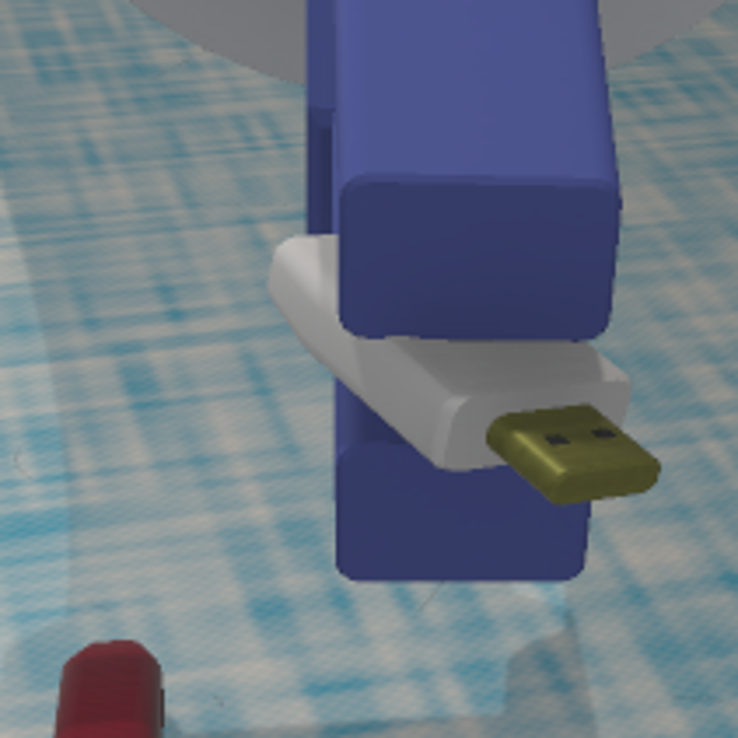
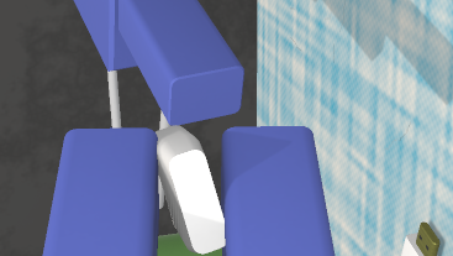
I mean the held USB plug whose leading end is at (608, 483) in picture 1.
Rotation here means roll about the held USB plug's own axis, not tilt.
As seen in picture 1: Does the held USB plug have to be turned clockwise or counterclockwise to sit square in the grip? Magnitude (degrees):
Counterclockwise, 16.9 deg
